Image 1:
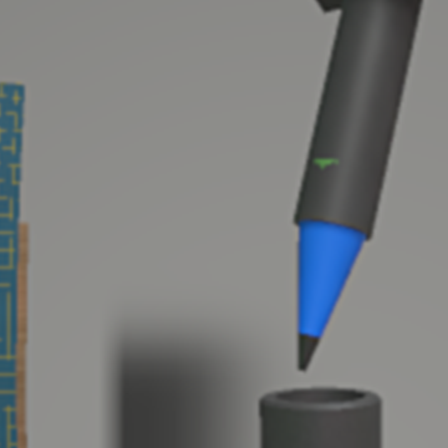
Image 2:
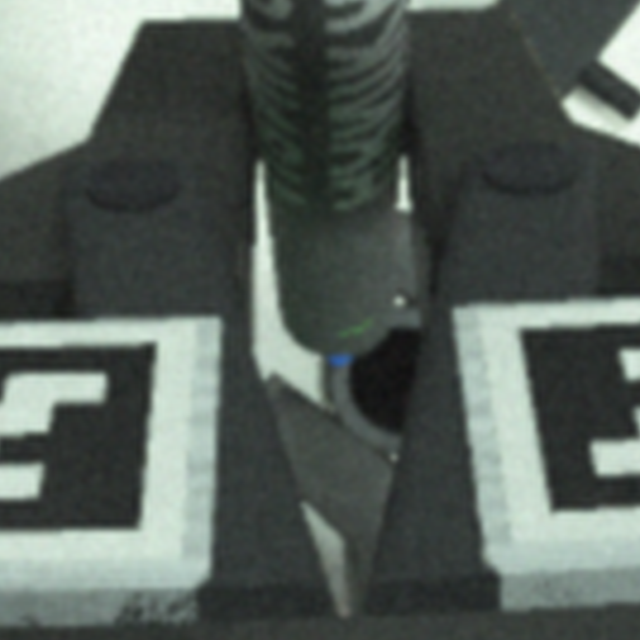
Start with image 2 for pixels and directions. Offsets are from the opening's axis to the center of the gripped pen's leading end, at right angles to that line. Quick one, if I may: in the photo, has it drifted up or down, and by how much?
Up, 1.5 mm
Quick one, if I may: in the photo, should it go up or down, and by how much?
Down, 1.5 mm
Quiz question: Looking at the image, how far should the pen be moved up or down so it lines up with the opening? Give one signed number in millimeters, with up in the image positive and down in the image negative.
-1.5 mm
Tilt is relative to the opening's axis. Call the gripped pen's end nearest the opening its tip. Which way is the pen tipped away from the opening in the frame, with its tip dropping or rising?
dropping
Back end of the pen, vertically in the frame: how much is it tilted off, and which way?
16°, up
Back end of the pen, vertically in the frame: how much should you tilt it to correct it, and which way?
16°, down
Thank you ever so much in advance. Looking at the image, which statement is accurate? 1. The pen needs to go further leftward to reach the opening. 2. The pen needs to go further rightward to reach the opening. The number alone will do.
2
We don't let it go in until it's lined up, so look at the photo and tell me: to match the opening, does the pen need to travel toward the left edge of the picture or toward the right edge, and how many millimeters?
Toward the right edge, 5.4 mm
